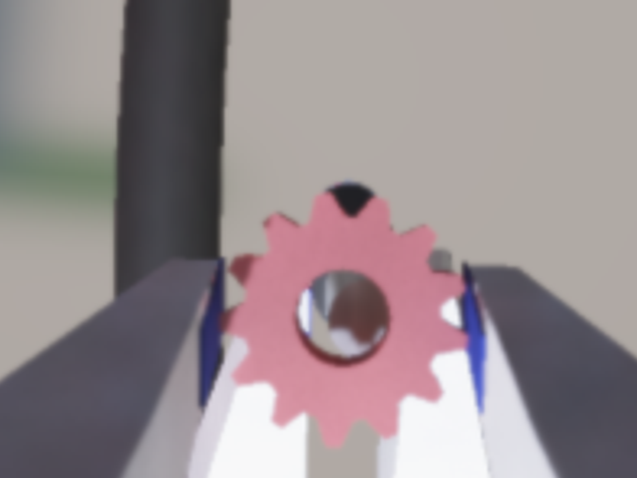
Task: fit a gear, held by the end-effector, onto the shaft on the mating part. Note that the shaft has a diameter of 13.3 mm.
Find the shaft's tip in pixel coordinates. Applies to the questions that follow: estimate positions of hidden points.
x=369, y=319
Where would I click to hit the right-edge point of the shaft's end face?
x=410, y=319
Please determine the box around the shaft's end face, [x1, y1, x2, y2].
[328, 278, 410, 360]
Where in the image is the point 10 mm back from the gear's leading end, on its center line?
x=343, y=315
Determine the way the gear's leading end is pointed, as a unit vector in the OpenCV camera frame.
[0.04, 0.13, 0.99]
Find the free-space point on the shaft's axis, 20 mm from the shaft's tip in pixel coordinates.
x=376, y=353
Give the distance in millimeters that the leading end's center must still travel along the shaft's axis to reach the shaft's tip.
Can't tell exactly from nearly end-on: about 0 to 8 mm. A side view would settle it.
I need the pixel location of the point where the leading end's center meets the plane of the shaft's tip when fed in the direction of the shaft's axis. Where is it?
x=344, y=305
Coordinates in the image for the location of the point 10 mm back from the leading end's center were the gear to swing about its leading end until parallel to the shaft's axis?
x=347, y=325
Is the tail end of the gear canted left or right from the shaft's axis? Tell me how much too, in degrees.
Left, 3 deg
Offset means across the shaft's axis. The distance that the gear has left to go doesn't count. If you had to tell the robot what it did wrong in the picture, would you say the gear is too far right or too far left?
I'd say it's too far left.
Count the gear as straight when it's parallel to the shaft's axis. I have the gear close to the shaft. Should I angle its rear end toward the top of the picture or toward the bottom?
Bottom
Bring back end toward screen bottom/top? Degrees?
Toward screen bottom, 9°
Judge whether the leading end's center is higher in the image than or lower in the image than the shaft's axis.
Higher
